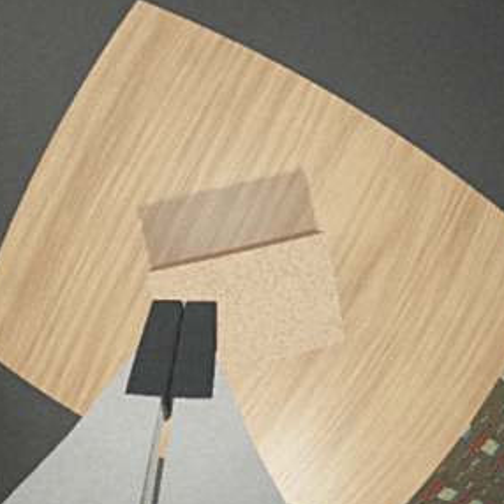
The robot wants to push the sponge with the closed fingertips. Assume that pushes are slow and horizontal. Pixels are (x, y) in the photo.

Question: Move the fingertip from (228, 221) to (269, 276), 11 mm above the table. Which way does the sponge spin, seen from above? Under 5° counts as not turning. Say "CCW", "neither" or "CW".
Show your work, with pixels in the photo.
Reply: In the photo, it goes mostly down.
The center of mass is at (247, 304).
The push's line passes right of the center of mass.
Pushing down, right of the center of mass, turns it clockwise.
Answer: CW
